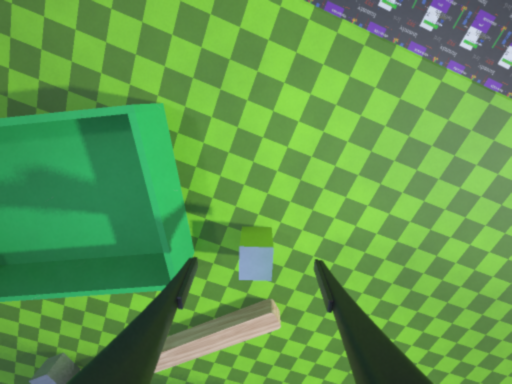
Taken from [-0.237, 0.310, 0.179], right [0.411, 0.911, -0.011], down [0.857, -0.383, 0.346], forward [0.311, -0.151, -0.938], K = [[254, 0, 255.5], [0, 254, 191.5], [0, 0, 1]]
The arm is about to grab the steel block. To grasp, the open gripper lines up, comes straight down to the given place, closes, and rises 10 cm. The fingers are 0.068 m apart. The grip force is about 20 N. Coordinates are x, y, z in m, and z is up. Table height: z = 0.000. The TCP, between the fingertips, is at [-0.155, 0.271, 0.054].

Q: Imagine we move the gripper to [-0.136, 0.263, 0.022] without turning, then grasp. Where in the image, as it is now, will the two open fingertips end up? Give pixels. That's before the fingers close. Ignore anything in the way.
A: [210, 259] and [303, 261]

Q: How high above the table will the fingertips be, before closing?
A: 0.022 m

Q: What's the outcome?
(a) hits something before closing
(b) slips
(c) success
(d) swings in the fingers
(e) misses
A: c

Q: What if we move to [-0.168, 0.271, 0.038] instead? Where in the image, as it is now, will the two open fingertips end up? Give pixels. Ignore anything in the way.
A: [194, 231] and [302, 234]

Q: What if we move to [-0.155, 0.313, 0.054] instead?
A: [263, 236] and [384, 238]

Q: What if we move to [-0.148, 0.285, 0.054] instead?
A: [223, 263] and [339, 265]

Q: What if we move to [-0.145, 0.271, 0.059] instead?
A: [204, 279] and [321, 282]
